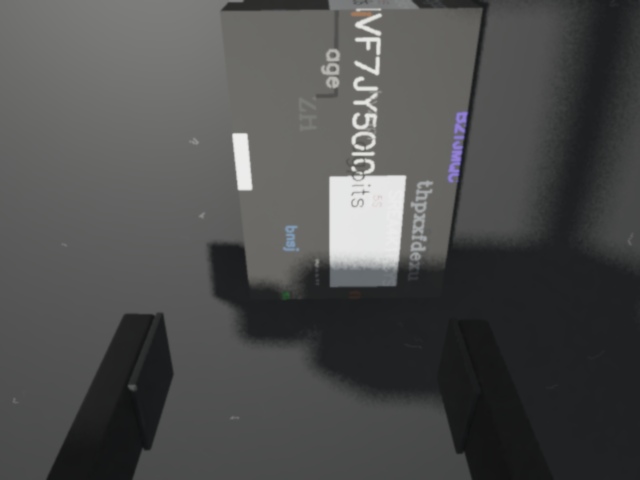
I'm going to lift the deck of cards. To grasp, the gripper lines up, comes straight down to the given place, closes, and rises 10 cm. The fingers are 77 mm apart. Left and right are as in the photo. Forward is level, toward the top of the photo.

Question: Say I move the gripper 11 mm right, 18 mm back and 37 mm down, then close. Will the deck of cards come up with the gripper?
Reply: No.

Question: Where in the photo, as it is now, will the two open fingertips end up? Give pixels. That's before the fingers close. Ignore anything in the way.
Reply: [232, 309] and [446, 312]

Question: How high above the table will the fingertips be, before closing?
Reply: 10 mm
